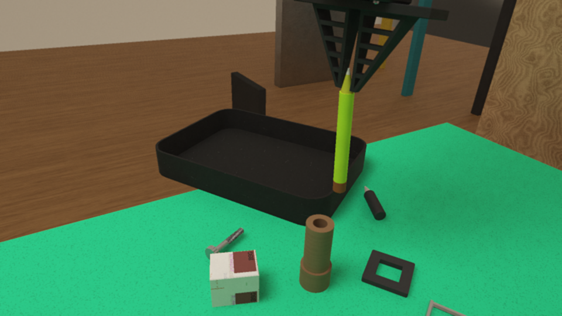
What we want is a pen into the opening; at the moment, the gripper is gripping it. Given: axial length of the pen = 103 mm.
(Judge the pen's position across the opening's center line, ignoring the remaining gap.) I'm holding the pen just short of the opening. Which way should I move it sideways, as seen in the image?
Left.
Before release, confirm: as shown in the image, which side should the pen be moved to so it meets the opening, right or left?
Left
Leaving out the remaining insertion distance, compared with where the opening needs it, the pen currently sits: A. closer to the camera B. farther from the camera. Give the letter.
B
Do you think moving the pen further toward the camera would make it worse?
No
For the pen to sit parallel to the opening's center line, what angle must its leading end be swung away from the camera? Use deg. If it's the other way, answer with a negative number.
-1
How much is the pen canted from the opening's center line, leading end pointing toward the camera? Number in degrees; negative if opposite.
-1
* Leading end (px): (339, 190)
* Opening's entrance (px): (320, 223)
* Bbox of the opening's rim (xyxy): [312, 218, 327, 228]
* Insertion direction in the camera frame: [-0.03, 0.88, 0.48]
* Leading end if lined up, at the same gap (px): (320, 217)
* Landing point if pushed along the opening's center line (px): (338, 195)
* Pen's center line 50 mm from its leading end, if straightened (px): (345, 136)
